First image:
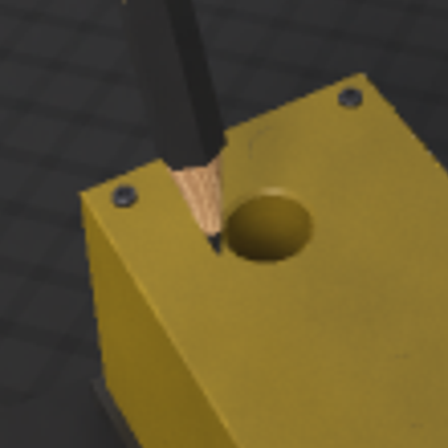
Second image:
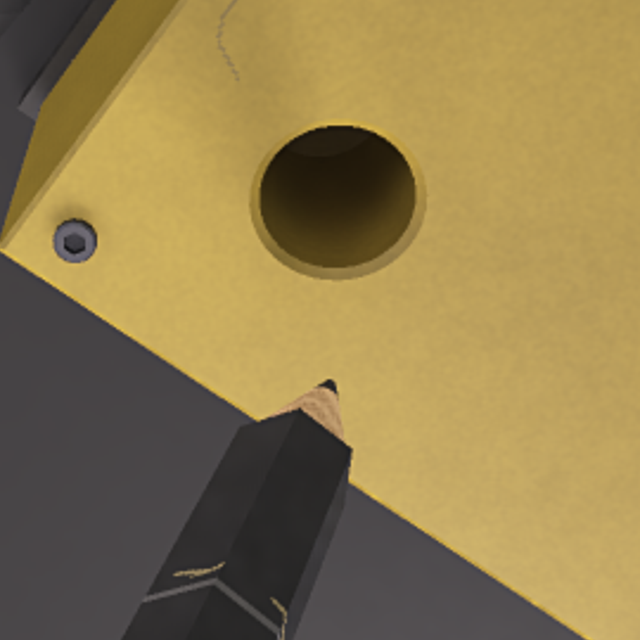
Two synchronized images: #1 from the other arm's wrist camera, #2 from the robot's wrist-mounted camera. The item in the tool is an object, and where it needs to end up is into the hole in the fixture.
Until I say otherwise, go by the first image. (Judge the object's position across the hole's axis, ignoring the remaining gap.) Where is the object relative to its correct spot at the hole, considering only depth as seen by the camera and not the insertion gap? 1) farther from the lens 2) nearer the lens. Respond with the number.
2
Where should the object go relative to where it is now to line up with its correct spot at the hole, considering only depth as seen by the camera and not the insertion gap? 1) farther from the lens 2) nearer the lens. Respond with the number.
1
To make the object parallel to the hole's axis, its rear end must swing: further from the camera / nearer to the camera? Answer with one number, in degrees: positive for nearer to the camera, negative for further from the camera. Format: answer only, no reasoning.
9
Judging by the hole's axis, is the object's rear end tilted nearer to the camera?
no
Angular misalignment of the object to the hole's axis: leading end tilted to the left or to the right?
right
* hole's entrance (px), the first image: (268, 224)
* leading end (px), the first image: (219, 252)
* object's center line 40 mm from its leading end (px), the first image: (162, 34)
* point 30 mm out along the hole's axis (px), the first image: (260, 87)
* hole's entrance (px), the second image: (337, 200)
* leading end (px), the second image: (330, 384)
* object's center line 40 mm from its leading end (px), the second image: (241, 574)
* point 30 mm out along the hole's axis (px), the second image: (357, 329)
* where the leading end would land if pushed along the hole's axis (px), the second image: (325, 346)
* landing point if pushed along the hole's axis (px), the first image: (222, 291)
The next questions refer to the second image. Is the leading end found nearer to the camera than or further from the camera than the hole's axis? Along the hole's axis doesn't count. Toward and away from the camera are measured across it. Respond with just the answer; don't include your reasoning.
further
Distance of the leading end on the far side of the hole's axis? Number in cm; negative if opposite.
1.4
